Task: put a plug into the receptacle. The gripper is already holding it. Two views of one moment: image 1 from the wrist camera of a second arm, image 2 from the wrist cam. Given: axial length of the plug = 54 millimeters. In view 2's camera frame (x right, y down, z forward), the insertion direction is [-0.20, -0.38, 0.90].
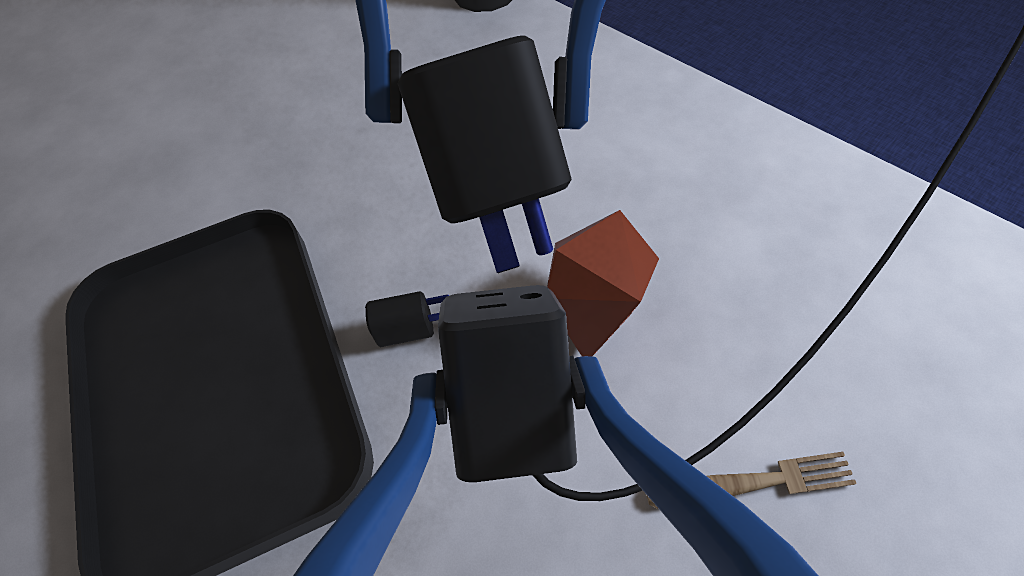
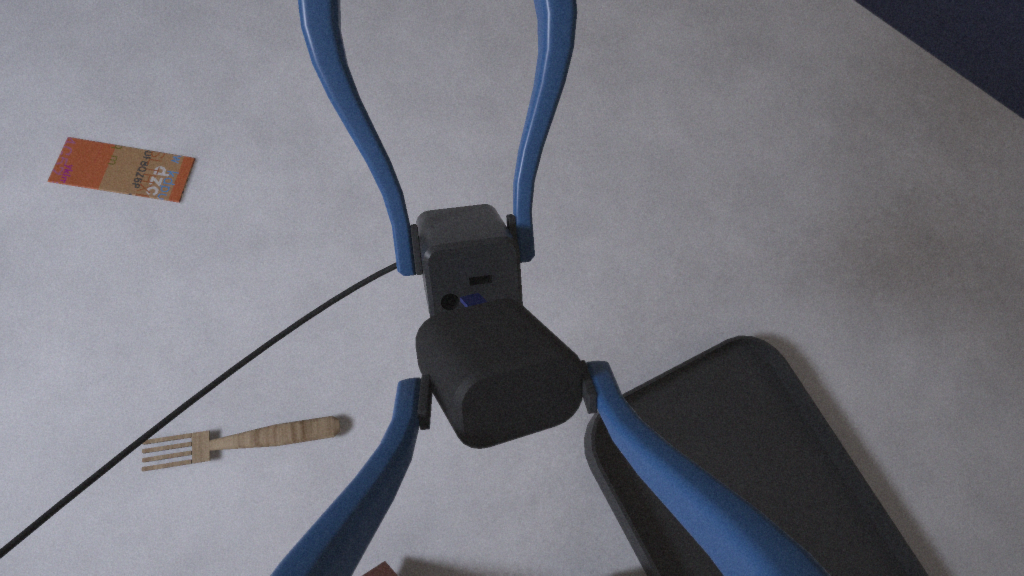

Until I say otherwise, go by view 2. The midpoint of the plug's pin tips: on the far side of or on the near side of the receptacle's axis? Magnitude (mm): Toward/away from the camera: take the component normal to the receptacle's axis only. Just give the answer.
0.4 mm to the far side

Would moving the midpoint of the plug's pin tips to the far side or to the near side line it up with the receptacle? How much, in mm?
0.4 mm to the near side

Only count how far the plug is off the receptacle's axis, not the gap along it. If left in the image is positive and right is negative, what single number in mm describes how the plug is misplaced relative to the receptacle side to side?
+5.4 mm

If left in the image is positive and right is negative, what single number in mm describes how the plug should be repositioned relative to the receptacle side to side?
-5.4 mm
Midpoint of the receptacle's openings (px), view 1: (509,298)
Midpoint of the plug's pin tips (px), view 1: (524,259)
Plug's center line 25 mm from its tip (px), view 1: (497,169)
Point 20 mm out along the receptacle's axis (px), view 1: (502,225)
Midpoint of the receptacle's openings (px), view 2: (467,299)
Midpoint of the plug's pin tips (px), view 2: (455,318)
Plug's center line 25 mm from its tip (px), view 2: (482,351)
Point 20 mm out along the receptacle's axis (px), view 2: (476,325)
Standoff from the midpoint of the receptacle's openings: 9.9 mm
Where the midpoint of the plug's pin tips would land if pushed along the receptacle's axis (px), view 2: (452,305)
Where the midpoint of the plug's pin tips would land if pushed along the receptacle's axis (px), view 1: (527,295)
